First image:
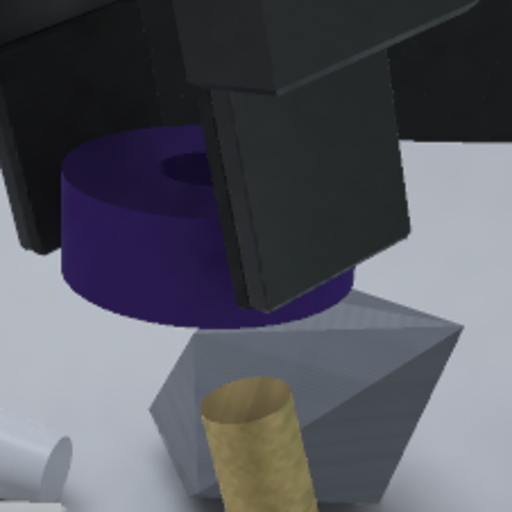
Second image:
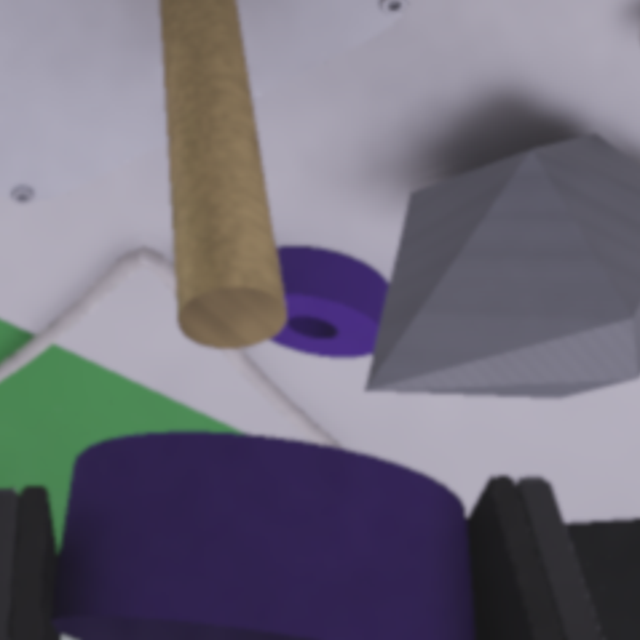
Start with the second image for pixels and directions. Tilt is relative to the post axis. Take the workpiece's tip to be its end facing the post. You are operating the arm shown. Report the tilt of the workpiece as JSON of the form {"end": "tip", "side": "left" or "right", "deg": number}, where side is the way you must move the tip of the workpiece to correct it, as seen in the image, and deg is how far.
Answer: {"end": "tip", "side": "left", "deg": 10}
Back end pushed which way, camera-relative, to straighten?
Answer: Toward the camera.
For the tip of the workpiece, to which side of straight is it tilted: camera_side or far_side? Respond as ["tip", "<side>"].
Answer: ["tip", "camera_side"]
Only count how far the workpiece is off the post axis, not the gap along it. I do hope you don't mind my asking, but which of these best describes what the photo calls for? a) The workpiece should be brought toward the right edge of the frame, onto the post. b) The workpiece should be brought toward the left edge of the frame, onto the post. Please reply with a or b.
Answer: b
